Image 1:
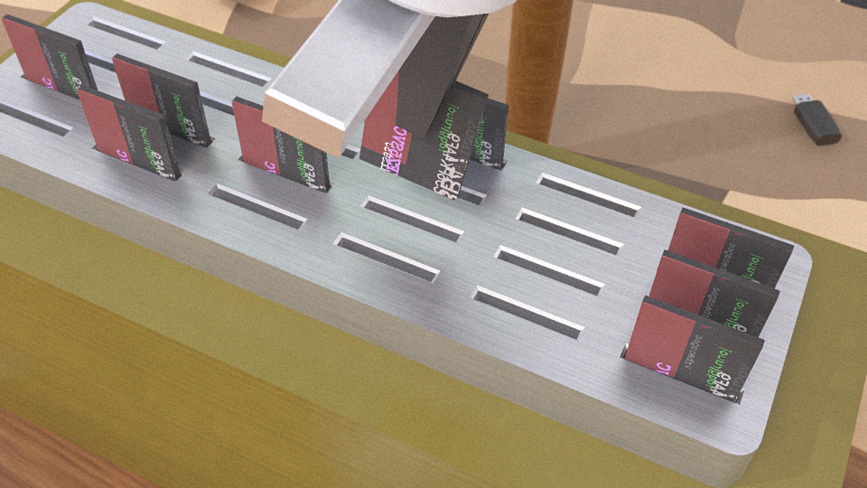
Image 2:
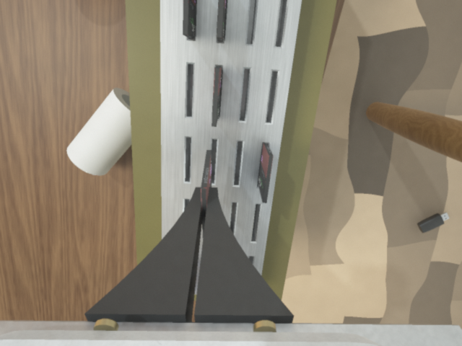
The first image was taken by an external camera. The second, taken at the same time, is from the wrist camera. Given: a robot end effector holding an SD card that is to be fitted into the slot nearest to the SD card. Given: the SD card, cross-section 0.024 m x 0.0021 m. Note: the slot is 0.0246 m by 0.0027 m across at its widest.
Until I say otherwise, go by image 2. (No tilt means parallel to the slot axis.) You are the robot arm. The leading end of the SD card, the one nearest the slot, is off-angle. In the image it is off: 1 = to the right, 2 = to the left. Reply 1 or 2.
2
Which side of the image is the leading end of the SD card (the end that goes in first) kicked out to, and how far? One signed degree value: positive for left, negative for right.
2°
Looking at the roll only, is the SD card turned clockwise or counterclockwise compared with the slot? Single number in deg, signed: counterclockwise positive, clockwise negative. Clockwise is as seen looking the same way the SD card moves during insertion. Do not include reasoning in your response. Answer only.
+3
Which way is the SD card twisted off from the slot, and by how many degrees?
Counterclockwise, 3°
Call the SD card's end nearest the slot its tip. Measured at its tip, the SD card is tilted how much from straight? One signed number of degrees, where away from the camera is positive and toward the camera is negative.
-9°
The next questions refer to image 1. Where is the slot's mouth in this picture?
(411, 218)
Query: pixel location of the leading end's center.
(408, 177)
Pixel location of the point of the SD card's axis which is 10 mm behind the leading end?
(415, 147)
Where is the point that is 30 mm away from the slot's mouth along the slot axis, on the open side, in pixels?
(411, 126)
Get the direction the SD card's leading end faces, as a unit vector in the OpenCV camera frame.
[-0.16, 0.59, 0.79]
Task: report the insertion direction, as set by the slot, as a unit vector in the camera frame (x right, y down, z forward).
[-0.01, 0.64, 0.77]
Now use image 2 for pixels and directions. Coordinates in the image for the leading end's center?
(209, 172)
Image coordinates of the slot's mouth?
(213, 162)
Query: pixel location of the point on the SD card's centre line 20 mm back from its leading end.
(206, 196)
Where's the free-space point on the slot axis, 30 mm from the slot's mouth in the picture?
(209, 185)
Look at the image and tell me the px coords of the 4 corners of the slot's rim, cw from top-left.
(211, 139), (217, 139), (214, 184), (209, 183)
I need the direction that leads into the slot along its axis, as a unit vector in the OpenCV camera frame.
[-0.01, -0.36, 0.93]
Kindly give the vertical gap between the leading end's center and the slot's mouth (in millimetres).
15.1
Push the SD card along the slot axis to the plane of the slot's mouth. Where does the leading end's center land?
(211, 162)
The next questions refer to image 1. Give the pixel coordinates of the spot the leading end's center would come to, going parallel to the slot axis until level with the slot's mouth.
(409, 221)
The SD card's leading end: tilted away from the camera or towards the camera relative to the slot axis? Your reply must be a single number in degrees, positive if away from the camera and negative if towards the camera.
+4
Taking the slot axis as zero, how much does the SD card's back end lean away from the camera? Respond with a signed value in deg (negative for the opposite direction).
-4
